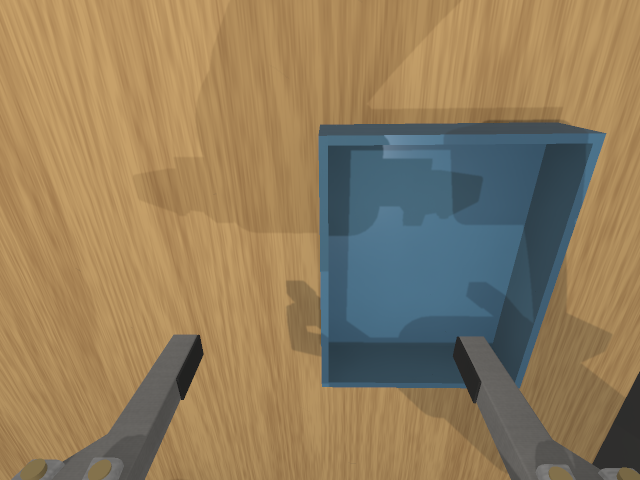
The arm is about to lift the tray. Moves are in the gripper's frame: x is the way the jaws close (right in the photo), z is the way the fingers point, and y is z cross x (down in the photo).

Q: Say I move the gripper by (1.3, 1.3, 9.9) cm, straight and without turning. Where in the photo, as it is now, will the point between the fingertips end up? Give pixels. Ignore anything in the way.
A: (348, 248)

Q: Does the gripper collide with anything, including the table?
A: Yes.
